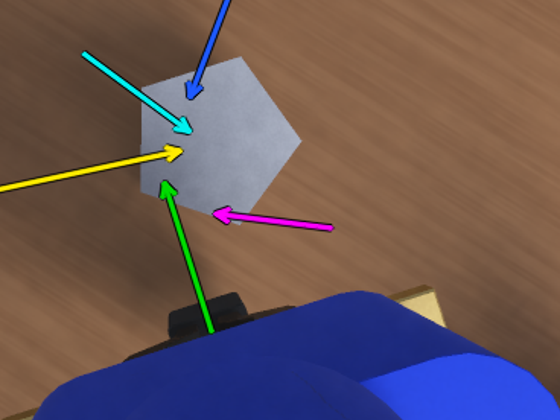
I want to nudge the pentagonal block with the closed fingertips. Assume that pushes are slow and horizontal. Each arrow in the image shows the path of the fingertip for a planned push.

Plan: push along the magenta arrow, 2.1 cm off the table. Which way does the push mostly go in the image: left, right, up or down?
left

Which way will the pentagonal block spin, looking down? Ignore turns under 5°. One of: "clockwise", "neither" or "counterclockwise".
clockwise
